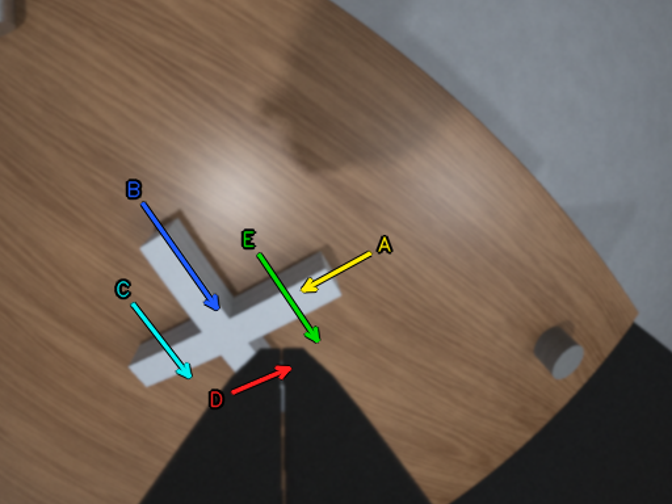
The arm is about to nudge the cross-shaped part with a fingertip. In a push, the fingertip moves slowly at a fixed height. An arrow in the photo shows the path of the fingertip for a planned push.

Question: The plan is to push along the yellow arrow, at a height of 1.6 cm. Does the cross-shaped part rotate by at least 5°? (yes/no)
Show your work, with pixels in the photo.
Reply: The push goes from (369, 253) to (303, 289).
In the photo, it goes mostly left.
The center of mass is at (227, 326).
The push's line passes through the center of mass.
Pushing left, through the center of mass, slides it with almost no turn.
Answer: no
